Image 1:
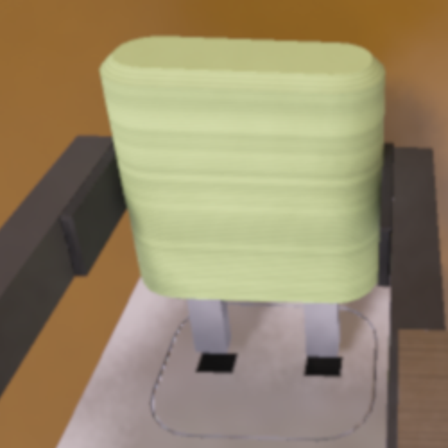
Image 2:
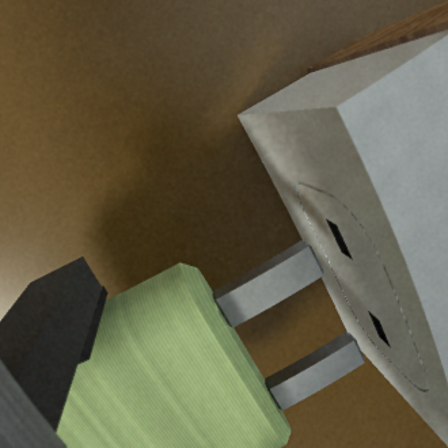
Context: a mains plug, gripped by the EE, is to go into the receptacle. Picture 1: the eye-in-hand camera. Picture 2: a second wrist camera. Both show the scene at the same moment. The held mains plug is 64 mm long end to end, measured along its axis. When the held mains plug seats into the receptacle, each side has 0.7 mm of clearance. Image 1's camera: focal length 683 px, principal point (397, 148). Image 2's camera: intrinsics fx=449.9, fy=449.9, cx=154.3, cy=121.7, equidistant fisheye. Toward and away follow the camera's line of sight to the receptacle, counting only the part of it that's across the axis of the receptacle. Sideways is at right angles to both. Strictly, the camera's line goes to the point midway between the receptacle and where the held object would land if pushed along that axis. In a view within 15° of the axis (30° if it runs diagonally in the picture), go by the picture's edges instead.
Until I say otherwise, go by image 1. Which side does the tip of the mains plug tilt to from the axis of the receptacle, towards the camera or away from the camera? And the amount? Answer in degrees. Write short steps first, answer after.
Tip at (268, 348)
50 mm back along its center line: (250, 133)
If it were straight, that would be at (250, 133)
The difference has a component of 0.1 px towards the camera
At about 2.97 px/mm, that's 0.1 / 2.97 = 0.0 mm
Its tail end leans asin(0.0 / 50) = 0° that way
Answer: 0°
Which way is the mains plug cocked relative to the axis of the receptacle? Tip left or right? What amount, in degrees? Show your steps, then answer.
Tip at (268, 348)
50 mm back along its center line: (250, 133)
If it were straight, that would be at (250, 133)
The difference has a component of 0.0 px left
At about 6.21 px/mm, that's 0.0 / 6.21 = 0.0 mm
Its tail end leans asin(0.0 / 50) = 0° that way
Answer: 0°
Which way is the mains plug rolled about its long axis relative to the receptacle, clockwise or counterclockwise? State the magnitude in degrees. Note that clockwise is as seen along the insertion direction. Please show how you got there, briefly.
Across its tip, its midline runs from (198, 346) to (338, 350)
Matched to the receptacle, that would run from (198, 346) to (338, 350)
So it's rolled about 0°
Answer: 0°
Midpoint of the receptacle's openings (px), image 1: (270, 364)
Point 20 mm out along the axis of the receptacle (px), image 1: (264, 291)
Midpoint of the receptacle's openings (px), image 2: (361, 286)
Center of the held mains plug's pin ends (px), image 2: (337, 303)
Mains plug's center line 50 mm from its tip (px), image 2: (98, 422)
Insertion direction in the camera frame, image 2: [0.87, -0.49, 0.00]
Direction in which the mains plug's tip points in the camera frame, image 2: [0.87, -0.49, 0.00]
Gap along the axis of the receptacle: 5.4 mm
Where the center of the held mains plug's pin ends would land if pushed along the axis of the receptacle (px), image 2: (362, 287)
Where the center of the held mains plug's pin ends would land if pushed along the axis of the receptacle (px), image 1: (270, 367)
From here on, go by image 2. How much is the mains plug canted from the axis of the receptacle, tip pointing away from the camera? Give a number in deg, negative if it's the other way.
0
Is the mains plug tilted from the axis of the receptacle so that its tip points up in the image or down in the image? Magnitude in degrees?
0°
